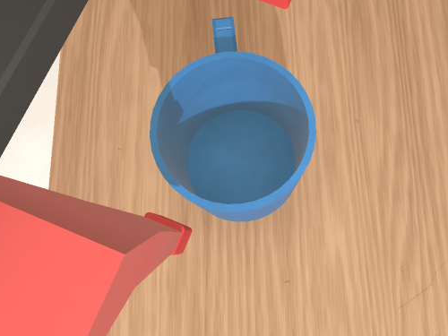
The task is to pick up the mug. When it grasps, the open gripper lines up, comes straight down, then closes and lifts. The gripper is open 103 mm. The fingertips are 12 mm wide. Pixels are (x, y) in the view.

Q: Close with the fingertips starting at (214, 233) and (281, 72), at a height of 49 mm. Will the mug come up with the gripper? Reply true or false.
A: true
